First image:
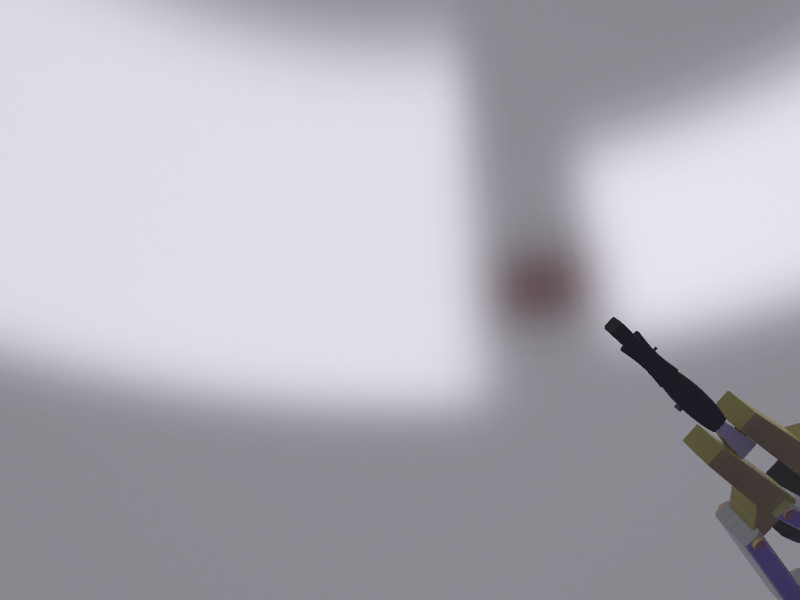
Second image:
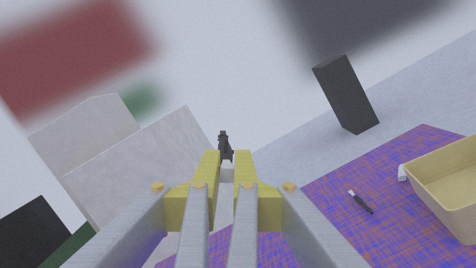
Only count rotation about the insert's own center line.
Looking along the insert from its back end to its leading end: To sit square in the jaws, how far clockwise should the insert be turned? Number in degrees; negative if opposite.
-4.0
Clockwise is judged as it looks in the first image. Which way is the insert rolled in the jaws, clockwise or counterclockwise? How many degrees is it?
counterclockwise, 4.0 degrees
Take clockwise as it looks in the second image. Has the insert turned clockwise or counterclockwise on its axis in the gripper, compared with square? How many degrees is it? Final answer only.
clockwise, 4.0 degrees
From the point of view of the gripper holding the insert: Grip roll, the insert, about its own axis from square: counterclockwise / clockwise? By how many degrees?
clockwise, 4.0 degrees
